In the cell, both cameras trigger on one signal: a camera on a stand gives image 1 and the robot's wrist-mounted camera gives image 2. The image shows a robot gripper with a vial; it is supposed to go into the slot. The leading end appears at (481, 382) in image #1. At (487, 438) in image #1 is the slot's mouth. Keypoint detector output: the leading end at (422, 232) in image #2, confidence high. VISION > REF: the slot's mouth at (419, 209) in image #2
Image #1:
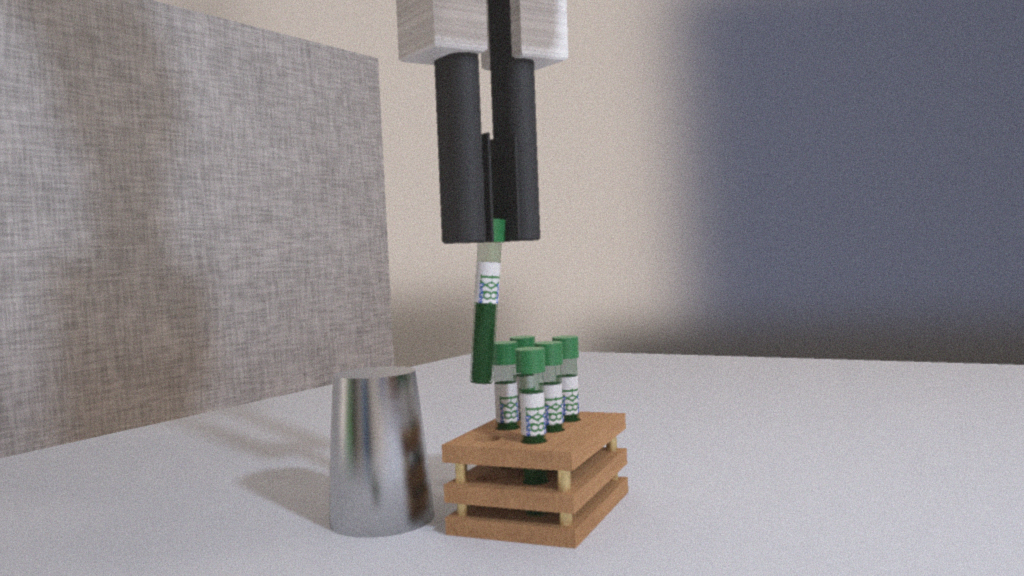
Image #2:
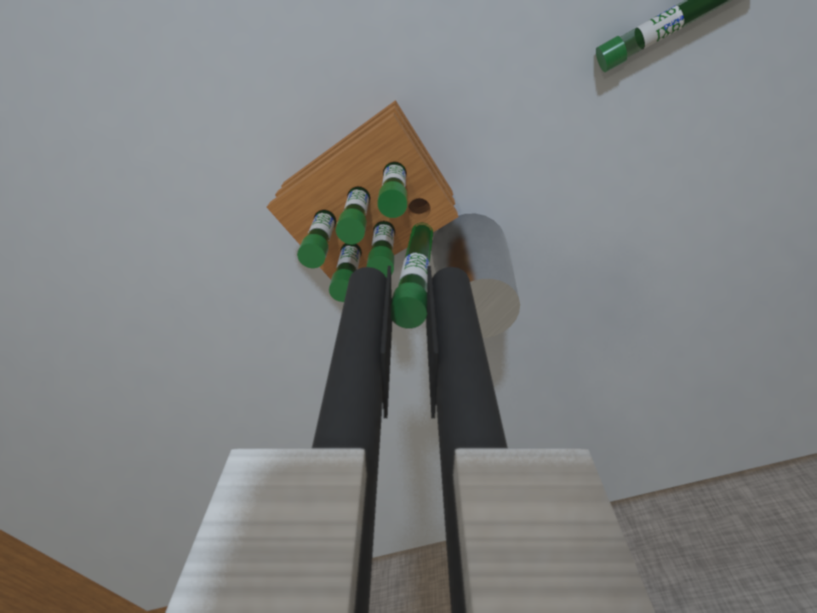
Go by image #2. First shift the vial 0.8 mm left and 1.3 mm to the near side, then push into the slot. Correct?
No. Tilt the vial's tail end 5 degrees right and 3 degrees to the far side, pivoting on its leading end. Then make that move, and slide it straight in.
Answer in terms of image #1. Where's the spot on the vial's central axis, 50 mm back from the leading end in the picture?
(488, 260)
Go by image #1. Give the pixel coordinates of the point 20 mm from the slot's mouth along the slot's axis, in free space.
(485, 390)
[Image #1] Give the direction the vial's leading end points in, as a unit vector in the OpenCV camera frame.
[-0.06, 1.00, 0.04]
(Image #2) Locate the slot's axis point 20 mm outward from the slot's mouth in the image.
(420, 226)
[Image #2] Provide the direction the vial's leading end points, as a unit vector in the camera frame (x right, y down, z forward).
[0.09, -0.52, 0.85]
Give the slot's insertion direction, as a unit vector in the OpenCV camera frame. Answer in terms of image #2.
[0.00, -0.57, 0.83]
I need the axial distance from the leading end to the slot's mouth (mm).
23.1 mm
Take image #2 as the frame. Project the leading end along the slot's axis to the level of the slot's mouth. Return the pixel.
(421, 211)
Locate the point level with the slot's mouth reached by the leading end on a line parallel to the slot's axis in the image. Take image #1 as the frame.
(483, 438)
